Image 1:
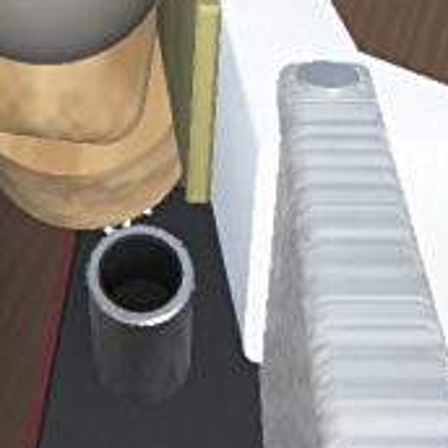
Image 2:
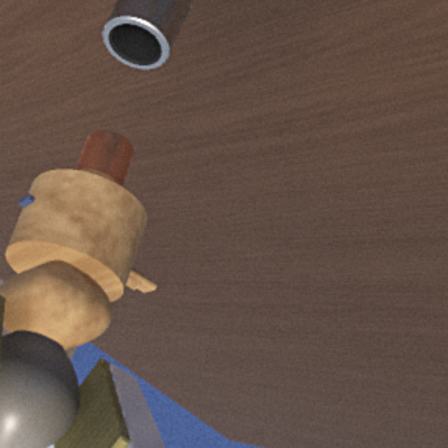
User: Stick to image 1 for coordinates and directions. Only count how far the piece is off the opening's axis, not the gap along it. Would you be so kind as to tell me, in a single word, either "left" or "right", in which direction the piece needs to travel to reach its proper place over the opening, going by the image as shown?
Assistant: right
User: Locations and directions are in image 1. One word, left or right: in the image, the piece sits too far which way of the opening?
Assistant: left
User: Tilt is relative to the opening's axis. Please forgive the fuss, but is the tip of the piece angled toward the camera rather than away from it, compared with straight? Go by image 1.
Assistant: No
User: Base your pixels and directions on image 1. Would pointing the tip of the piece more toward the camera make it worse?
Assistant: No
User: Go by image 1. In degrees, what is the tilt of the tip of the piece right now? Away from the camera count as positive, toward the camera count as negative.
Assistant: +4°
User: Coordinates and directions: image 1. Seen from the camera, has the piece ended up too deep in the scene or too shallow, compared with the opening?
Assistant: Too deep
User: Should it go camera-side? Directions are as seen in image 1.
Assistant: Yes.
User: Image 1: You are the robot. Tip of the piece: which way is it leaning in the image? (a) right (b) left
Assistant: a
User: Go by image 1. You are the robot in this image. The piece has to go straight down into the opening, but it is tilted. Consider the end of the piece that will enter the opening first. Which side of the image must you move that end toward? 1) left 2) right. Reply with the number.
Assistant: 1
